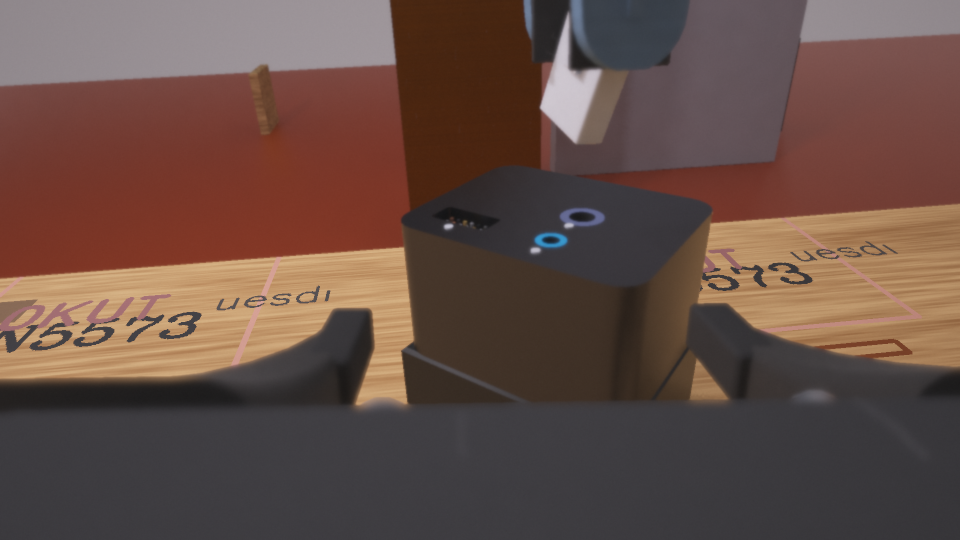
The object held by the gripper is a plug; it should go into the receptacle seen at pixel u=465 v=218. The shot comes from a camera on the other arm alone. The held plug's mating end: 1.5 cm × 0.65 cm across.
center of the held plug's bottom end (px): [569, 125]
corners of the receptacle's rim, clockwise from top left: [430, 216], [449, 206], [501, 219], [483, 230]
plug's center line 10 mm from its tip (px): [585, 79]
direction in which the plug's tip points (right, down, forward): [-0.21, 0.75, 0.63]
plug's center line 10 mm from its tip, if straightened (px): [571, 75]
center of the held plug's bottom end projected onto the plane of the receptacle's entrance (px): [565, 230]
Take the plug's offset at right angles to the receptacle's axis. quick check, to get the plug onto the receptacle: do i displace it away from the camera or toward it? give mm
away from the camera, 7.9 mm
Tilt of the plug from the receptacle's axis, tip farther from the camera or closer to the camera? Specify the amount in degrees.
farther, 11°
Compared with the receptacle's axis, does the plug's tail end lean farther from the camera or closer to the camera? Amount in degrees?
closer, 11°
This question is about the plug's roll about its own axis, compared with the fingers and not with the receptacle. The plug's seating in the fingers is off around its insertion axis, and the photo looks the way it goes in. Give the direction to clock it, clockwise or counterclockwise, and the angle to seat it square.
clockwise, 15°
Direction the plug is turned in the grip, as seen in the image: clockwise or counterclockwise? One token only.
counterclockwise
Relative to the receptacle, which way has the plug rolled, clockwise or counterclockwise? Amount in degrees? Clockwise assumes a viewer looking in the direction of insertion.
clockwise, 28°
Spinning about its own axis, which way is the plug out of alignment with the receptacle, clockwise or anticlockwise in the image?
It's out clockwise.
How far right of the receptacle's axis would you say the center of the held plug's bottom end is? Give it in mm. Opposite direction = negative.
23.0
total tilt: 18°
